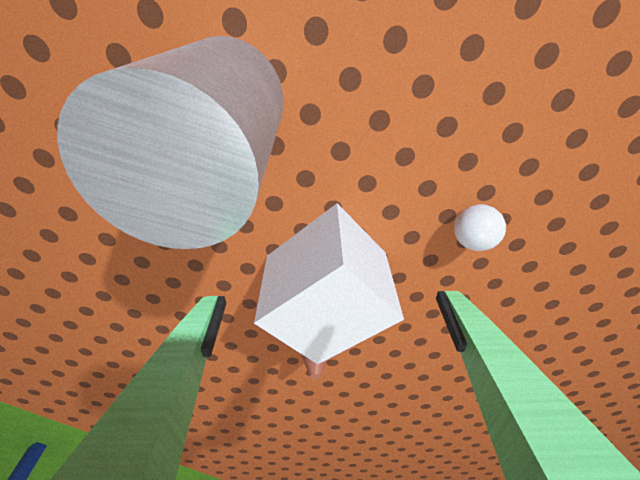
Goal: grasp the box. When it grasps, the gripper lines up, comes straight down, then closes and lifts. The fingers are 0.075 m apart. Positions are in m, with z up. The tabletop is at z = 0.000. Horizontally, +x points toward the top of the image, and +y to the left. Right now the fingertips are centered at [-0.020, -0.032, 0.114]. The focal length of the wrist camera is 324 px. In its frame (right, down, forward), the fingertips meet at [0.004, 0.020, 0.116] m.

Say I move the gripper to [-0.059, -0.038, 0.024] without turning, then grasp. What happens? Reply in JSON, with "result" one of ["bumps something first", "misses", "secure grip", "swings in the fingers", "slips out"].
{"result": "slips out"}

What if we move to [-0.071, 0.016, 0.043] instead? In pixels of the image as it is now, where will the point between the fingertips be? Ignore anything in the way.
[247, 270]

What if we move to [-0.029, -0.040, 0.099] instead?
[346, 284]
